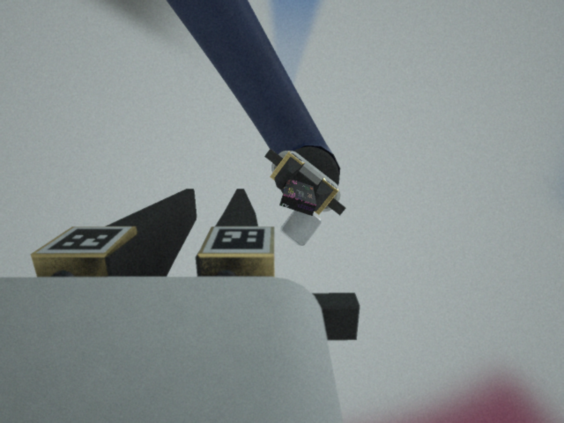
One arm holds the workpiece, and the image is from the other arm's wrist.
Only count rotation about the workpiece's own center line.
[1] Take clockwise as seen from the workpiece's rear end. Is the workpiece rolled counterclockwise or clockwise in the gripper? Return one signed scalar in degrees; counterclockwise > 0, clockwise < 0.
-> -20

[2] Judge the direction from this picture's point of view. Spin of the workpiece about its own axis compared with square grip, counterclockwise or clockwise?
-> counterclockwise

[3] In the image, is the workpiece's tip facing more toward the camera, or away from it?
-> toward

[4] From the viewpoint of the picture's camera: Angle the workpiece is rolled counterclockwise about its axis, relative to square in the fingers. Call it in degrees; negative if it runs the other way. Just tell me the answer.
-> 20
